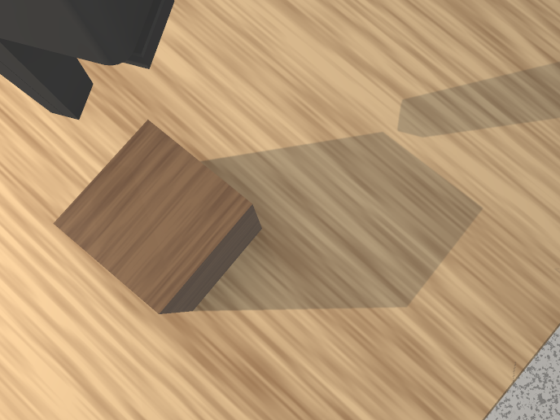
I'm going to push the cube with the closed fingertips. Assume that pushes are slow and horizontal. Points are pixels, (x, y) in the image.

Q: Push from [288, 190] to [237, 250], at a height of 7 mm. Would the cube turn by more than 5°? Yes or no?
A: Yes
